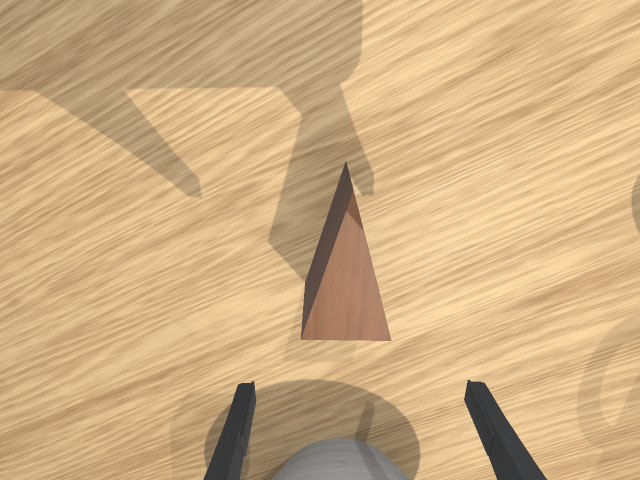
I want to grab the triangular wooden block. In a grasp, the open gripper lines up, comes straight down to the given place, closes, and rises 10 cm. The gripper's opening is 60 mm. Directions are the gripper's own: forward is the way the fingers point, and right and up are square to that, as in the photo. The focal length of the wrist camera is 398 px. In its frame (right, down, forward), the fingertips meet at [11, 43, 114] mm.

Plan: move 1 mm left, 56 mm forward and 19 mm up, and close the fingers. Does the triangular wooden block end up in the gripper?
Yes

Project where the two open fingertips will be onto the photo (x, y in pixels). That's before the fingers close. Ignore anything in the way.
[271, 246] and [423, 245]
